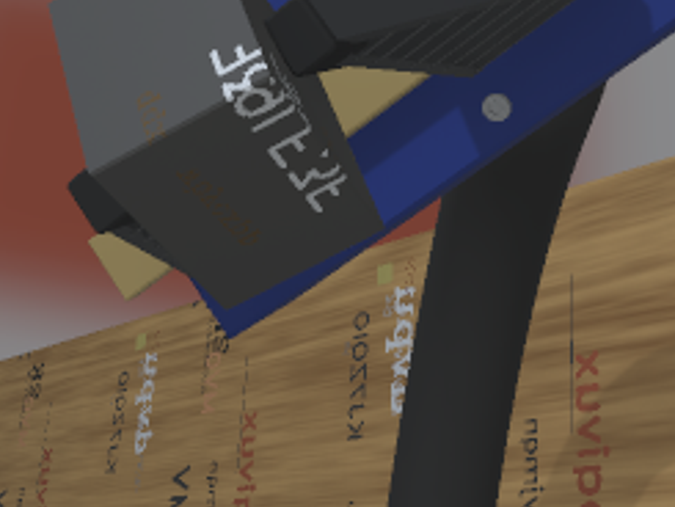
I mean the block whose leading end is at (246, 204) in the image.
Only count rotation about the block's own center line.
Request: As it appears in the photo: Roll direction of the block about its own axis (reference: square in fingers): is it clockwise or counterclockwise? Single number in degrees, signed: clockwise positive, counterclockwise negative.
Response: +16
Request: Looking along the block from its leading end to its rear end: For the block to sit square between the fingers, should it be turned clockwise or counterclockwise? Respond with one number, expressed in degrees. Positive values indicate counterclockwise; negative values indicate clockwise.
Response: +16
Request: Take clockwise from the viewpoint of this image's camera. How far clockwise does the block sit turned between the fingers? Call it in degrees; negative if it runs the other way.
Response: +16
